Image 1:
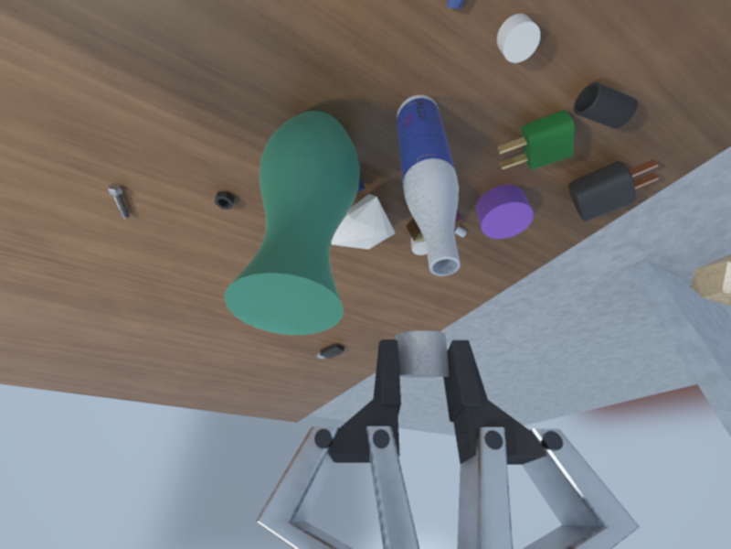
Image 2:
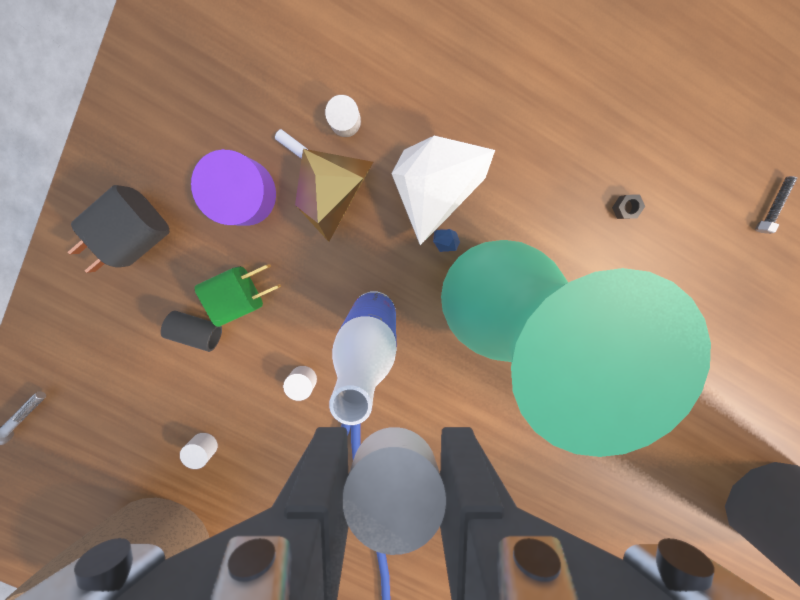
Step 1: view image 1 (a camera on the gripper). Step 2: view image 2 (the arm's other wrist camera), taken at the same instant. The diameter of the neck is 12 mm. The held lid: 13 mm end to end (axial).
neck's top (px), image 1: (444, 267)
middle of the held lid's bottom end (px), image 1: (420, 334)
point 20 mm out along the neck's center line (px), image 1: (452, 310)
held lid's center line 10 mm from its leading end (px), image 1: (422, 365)
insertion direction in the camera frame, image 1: [0.01, -0.79, 0.61]
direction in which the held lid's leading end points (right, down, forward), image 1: [0.00, -0.93, 0.36]
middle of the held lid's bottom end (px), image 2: (394, 470)
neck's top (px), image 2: (350, 405)
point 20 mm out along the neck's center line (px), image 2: (340, 447)
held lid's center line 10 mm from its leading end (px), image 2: (394, 491)
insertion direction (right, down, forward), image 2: [0.00, -0.20, 0.98]
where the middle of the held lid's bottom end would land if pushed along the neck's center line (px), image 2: (394, 403)
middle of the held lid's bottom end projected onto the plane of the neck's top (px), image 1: (413, 268)
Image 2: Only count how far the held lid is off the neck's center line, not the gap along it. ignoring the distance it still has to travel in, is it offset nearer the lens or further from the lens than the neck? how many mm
nearer the lens, 2 mm
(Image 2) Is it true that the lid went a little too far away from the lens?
No
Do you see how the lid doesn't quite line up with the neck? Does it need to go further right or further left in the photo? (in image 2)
It needs to go further left.
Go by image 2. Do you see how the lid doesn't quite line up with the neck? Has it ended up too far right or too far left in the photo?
It's ended up too far right.
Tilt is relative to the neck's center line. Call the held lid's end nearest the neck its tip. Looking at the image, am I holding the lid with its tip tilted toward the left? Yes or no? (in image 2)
No
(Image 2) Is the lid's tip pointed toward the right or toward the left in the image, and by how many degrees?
Toward the right, 2°
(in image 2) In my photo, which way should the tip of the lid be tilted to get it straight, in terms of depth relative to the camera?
Toward the camera
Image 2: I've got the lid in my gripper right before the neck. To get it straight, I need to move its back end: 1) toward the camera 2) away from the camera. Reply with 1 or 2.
2
